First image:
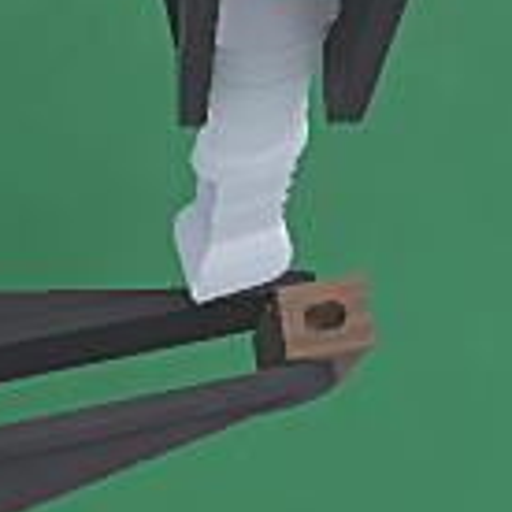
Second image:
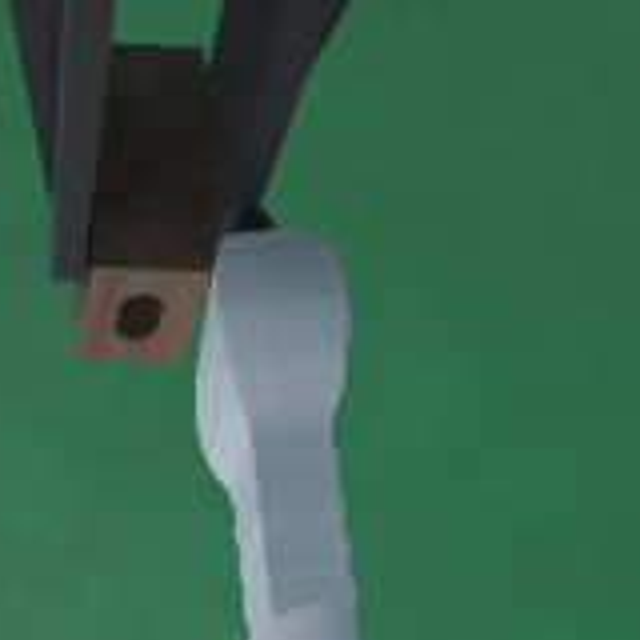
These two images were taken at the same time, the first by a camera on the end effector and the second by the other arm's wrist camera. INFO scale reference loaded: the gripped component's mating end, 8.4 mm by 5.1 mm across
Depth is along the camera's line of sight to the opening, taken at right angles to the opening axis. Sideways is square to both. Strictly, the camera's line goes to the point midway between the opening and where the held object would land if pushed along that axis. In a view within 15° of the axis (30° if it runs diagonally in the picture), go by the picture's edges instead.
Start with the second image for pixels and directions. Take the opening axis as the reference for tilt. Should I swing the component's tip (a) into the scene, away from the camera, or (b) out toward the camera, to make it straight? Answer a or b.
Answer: b
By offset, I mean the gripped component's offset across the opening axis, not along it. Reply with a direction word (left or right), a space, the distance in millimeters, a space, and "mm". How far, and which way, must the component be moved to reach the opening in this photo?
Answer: left 13 mm
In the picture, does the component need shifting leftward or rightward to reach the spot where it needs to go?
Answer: It needs shifting leftward.
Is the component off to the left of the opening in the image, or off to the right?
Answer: It's off to the right.
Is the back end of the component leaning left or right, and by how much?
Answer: Right, 4°
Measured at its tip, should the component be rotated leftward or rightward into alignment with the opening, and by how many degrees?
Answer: Rightward, 4°
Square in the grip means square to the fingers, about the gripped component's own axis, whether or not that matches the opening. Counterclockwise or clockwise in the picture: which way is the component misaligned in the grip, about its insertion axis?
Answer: counterclockwise
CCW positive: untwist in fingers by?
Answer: -16°
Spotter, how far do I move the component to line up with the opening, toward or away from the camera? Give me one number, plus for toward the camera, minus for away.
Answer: -16 mm
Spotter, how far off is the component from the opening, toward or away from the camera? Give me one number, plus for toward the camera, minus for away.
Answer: +16 mm
